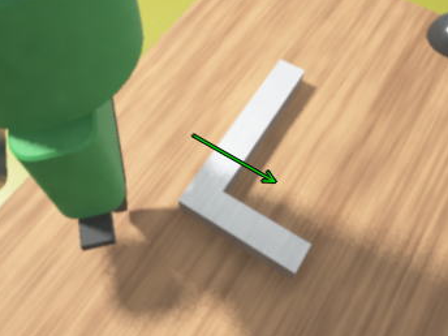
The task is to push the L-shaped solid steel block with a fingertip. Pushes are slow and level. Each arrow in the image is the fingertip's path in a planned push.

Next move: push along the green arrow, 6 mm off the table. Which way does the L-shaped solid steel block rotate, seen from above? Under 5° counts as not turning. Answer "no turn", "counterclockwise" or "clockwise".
no turn
